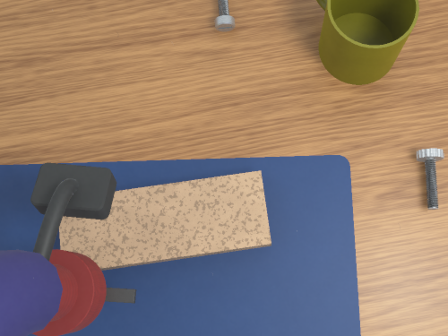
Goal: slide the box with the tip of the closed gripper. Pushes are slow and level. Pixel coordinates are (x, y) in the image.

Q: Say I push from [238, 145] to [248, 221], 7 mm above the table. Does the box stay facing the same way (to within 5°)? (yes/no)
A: no
